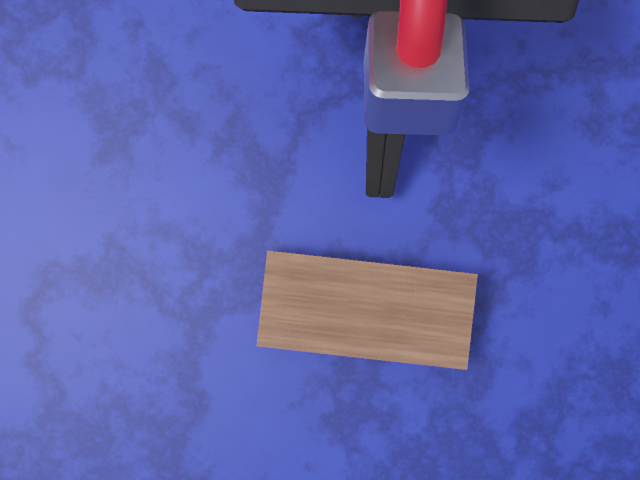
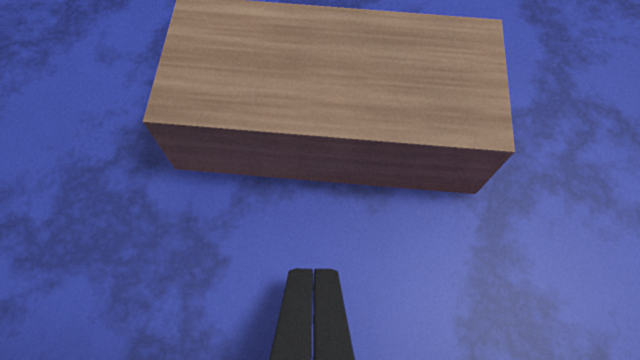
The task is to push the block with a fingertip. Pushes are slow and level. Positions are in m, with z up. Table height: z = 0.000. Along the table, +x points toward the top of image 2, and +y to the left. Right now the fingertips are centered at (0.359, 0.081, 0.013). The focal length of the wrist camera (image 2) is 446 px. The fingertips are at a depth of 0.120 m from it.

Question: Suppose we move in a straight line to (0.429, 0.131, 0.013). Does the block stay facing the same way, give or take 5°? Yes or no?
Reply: No

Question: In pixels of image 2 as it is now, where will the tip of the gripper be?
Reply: (161, 60)

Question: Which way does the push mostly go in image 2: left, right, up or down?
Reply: up

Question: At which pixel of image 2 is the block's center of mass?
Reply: (331, 97)
